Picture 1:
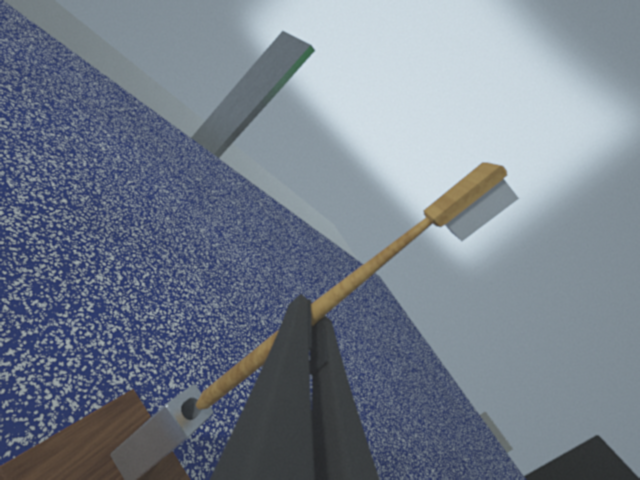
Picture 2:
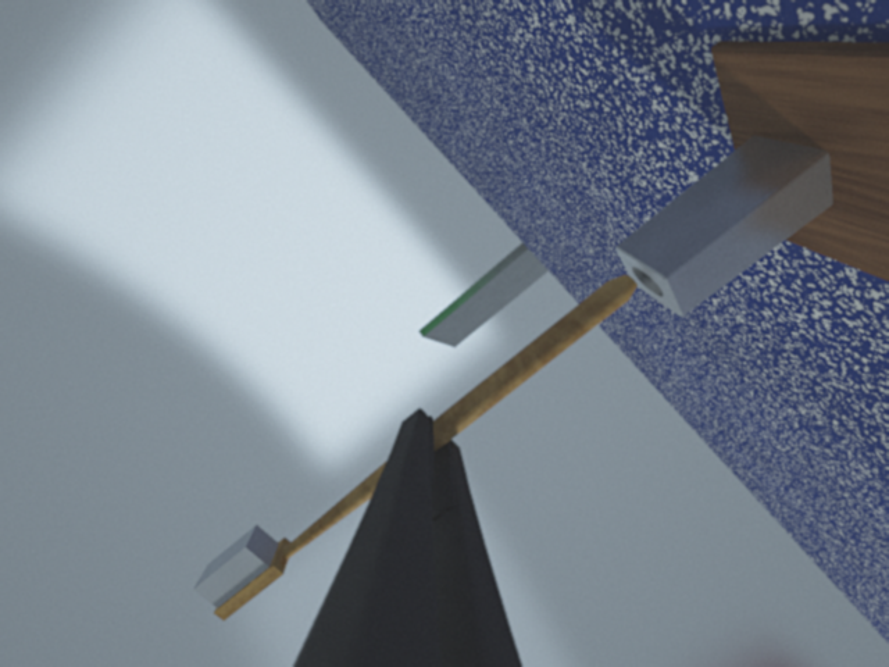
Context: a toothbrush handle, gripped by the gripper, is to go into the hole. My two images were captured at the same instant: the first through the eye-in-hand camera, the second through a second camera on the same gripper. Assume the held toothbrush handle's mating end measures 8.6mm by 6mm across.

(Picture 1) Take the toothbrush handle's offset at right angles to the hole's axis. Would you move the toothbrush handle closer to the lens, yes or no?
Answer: Yes
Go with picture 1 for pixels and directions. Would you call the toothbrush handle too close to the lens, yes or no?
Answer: No
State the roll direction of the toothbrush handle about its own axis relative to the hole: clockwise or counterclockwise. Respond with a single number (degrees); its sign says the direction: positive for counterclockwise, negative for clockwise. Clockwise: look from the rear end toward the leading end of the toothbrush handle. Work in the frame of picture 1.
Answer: +23
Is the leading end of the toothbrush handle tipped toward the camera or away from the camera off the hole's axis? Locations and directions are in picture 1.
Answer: Away
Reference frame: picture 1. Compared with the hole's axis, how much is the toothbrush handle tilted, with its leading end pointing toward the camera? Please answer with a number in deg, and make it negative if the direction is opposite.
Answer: -2
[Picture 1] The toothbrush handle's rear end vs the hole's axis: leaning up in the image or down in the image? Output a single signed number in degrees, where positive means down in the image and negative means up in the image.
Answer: +1
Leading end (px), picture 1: (200, 403)
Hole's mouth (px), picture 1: (191, 408)
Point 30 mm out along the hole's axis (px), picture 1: (237, 368)
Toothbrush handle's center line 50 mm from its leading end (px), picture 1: (279, 340)
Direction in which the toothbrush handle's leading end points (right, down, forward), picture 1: [-0.72, 0.65, 0.26]
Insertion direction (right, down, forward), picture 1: [-0.71, 0.67, 0.22]
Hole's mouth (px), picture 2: (647, 281)
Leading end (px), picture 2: (630, 280)
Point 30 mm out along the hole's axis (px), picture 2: (550, 356)
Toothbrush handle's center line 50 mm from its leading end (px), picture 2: (478, 401)
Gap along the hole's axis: 2 mm
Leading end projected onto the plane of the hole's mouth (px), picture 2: (638, 274)
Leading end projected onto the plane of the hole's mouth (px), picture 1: (196, 406)
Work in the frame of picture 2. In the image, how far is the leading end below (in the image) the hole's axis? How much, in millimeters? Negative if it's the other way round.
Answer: -3
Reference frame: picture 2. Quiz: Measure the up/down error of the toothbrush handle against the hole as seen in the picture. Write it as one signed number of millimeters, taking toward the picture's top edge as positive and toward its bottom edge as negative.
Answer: +3 mm
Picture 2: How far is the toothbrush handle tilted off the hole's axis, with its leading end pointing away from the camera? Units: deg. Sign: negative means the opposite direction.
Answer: +2
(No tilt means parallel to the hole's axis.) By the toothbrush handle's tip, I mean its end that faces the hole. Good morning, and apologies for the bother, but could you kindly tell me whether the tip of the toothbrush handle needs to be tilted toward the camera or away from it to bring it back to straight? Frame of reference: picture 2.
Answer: Toward
